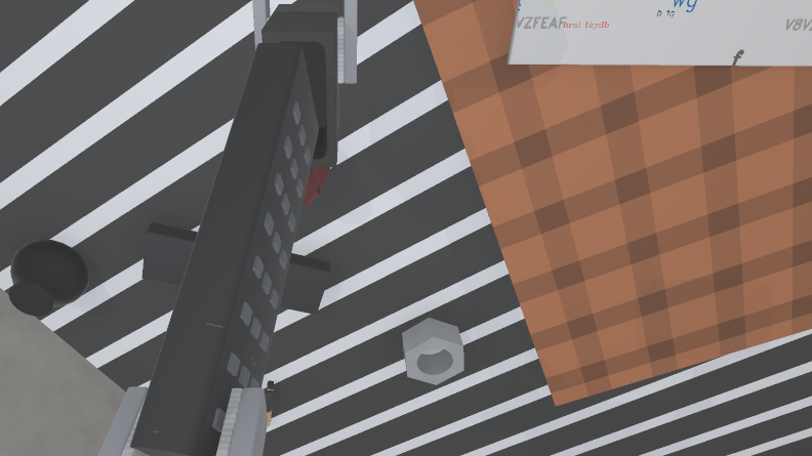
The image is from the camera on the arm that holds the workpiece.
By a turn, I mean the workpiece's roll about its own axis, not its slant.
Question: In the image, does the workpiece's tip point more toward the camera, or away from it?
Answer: Away
